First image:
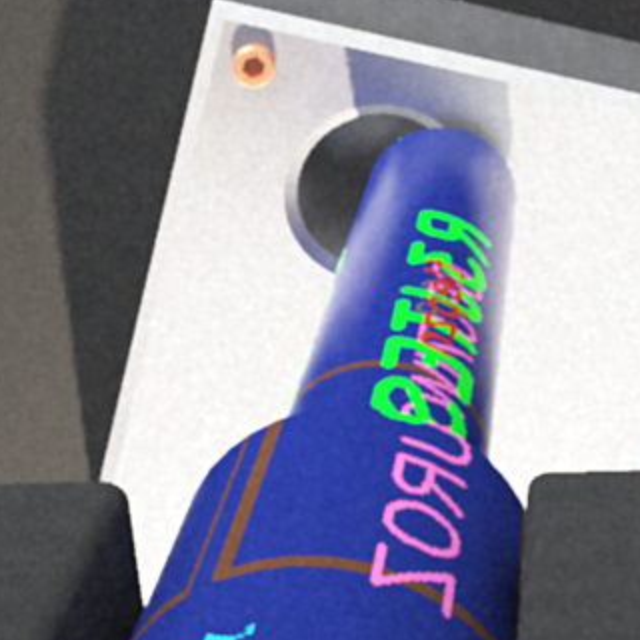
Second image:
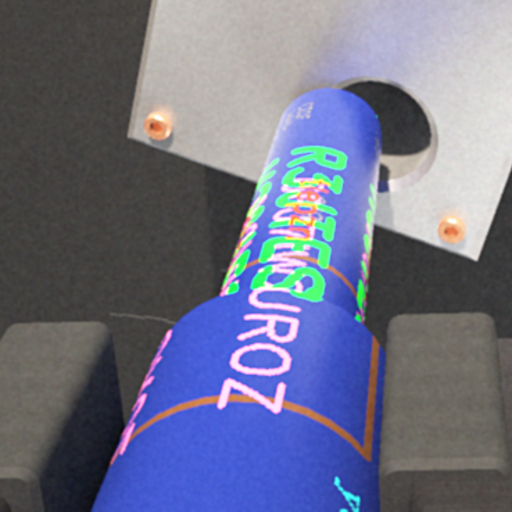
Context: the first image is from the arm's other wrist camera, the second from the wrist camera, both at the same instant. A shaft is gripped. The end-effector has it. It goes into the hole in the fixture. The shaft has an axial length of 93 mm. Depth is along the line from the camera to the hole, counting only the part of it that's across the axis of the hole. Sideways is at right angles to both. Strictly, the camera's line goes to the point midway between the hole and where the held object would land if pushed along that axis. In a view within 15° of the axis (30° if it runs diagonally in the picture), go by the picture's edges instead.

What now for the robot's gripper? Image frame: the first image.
Swing the shaft's tail end 11 degrees right and 2 degrees closer to the camera, pivoting on its leading end. Move the shaft 0.0065 m left and 0.0010 m closer to the camera. Then push it straight in.

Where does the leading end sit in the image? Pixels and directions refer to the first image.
[442, 197]

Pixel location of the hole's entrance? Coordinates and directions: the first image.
[379, 195]

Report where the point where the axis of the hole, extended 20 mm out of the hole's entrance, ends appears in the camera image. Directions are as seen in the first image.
[387, 270]

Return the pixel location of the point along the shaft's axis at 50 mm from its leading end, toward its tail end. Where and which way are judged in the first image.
[376, 488]

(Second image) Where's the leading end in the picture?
[330, 136]

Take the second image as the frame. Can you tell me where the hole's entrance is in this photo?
[374, 135]

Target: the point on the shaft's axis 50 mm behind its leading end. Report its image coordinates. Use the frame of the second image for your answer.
[284, 342]

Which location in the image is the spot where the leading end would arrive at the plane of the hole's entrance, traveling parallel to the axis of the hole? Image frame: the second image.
[332, 131]

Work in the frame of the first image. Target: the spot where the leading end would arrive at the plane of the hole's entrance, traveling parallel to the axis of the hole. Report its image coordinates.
[441, 192]
